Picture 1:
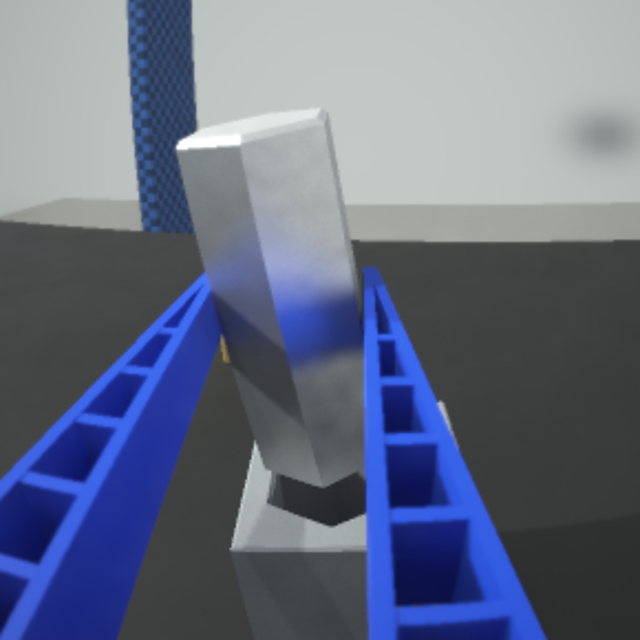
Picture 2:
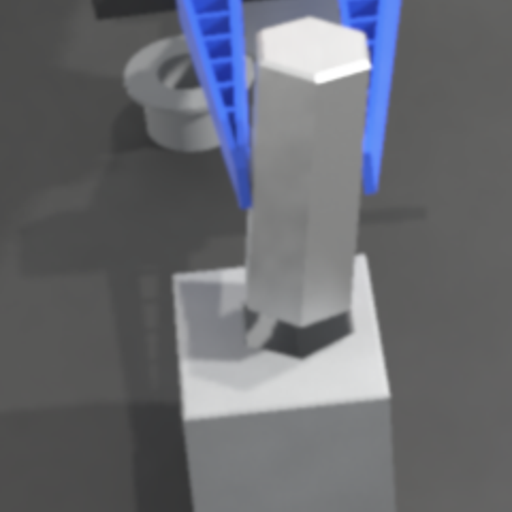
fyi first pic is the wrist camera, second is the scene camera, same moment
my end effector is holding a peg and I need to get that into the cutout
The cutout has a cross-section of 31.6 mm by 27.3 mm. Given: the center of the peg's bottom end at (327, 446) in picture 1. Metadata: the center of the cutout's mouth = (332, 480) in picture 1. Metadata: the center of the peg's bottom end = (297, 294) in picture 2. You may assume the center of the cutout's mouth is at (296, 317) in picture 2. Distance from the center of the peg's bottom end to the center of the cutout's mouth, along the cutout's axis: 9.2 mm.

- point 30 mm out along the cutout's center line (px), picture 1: (323, 373)
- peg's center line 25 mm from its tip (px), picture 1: (305, 358)
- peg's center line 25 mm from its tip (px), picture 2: (302, 215)
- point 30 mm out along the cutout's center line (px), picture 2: (289, 229)
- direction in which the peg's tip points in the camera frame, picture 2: [-0.07, 0.85, 0.52]
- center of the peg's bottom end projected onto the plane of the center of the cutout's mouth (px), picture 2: (299, 321)
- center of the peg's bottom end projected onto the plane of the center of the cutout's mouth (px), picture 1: (329, 475)
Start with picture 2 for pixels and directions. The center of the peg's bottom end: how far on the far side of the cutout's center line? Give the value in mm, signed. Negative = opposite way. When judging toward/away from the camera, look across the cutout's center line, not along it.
-1.7
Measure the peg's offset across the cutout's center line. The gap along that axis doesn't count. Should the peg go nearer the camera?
No
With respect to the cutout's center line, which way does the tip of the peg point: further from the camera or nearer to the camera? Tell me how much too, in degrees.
4° nearer
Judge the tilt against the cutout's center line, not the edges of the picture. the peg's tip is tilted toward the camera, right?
yes
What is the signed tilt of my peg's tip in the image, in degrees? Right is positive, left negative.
-7°
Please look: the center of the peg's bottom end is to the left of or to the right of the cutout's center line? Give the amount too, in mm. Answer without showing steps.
0.7 mm right
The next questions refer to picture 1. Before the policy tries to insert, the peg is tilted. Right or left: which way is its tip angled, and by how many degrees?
Right, 7 degrees
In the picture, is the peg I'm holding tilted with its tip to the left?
No
